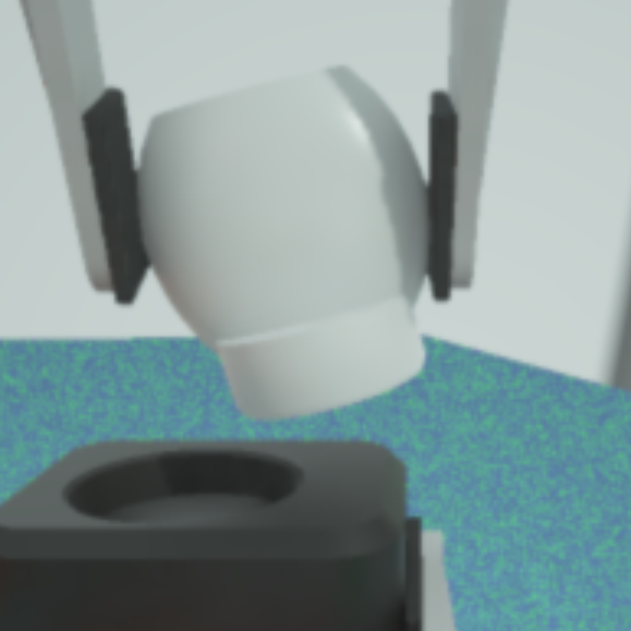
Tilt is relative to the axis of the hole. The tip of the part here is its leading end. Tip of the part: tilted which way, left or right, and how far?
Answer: 14° to the right
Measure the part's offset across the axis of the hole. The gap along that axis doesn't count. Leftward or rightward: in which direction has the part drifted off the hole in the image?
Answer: Rightward
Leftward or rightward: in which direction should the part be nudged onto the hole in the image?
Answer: Leftward
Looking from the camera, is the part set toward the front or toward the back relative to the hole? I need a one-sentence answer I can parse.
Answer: It is set toward the back.
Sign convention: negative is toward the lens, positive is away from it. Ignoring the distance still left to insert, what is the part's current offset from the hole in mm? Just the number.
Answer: 3
